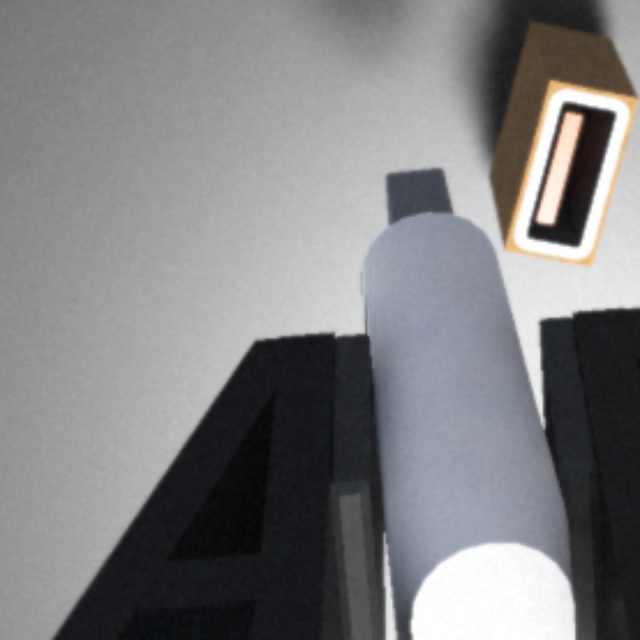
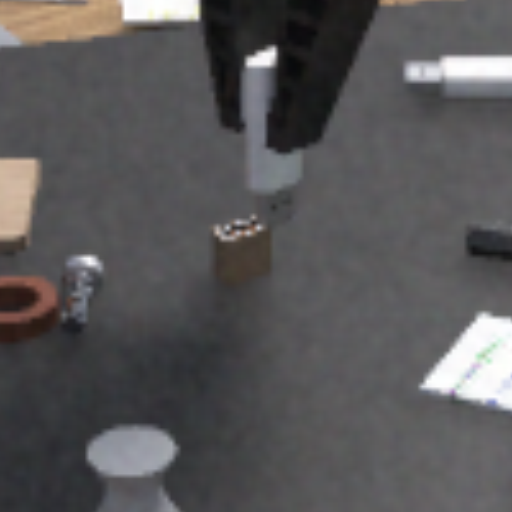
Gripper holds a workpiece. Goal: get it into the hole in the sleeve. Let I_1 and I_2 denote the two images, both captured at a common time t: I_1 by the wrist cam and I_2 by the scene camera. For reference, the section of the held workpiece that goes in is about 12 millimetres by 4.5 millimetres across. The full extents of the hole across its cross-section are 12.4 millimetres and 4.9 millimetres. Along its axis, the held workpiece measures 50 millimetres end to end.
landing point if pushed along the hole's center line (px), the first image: (415, 205)
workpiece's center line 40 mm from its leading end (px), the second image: (270, 90)
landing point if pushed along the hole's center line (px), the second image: (276, 241)
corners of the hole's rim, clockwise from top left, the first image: (561, 98), (619, 110), (580, 249), (523, 238)
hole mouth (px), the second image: (241, 228)
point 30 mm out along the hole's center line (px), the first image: (630, 357)
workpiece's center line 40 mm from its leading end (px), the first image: (476, 553)
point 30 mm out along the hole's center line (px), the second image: (237, 134)
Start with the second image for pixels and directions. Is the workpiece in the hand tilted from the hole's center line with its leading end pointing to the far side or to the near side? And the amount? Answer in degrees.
near side, 2 degrees
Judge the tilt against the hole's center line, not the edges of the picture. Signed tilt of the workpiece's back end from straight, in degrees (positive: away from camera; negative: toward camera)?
+2°
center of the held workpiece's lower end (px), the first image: (419, 241)
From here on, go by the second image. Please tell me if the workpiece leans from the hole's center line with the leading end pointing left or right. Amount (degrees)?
right, 1 degree
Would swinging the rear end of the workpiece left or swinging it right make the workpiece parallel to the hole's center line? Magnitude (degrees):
right, 1 degree
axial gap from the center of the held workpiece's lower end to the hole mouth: 6.8 mm
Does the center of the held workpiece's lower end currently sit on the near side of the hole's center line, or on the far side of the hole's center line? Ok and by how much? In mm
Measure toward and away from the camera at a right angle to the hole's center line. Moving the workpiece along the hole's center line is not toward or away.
near side, 8.3 mm
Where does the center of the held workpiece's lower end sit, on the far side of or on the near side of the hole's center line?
near side
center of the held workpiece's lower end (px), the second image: (275, 220)
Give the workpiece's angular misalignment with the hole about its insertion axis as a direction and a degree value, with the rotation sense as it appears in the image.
anticlockwise 18 deg
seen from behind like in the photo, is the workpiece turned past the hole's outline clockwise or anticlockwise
anticlockwise
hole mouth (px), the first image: (571, 174)
